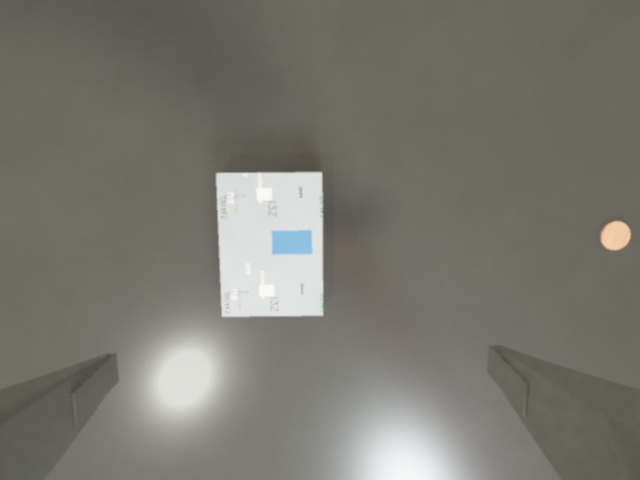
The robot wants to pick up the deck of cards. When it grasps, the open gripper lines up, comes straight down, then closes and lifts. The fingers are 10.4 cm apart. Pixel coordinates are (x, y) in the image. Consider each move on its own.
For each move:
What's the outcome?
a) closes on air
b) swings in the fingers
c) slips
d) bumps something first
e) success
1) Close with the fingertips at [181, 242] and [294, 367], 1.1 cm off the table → c
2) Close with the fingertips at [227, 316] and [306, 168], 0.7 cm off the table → e
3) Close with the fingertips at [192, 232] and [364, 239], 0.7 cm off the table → e
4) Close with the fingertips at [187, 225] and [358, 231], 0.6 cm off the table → e
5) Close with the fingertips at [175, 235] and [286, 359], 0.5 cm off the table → c
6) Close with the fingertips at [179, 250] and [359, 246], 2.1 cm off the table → a
